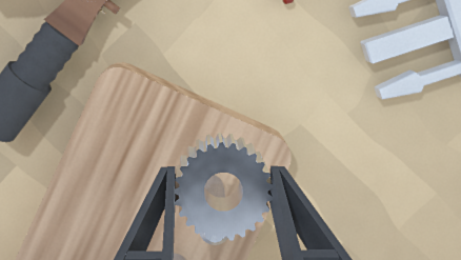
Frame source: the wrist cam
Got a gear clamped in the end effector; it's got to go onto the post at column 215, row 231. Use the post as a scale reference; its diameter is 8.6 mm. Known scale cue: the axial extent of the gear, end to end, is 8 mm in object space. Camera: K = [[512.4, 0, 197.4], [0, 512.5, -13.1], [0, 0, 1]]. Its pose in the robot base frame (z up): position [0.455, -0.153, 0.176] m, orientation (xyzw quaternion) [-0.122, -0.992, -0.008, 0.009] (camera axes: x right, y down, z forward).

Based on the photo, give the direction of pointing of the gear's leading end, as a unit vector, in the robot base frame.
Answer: [0.00, 0.00, -1.00]

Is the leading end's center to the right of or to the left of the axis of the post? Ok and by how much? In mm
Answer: right, 3.5 mm

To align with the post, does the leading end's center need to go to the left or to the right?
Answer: left

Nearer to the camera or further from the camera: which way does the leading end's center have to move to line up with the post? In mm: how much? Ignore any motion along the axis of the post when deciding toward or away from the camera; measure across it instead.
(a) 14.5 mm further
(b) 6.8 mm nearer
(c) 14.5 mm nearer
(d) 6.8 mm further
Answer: a

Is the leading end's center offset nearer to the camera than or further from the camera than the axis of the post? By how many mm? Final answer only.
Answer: nearer, 14.5 mm

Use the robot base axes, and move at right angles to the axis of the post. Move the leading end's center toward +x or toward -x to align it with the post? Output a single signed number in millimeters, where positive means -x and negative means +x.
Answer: -5.1

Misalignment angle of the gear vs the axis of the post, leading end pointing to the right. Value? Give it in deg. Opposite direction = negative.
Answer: 0

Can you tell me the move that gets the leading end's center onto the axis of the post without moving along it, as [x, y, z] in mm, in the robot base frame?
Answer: [5.1, 14.0, 0.0]

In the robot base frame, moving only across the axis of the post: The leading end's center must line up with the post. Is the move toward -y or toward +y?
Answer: +y
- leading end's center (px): (221, 179)
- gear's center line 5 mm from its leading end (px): (222, 186)
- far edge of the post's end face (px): (216, 242)
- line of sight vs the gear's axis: 22 degrees
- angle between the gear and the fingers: 16 degrees
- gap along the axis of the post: 1.9 mm
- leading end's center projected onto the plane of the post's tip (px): (220, 176)
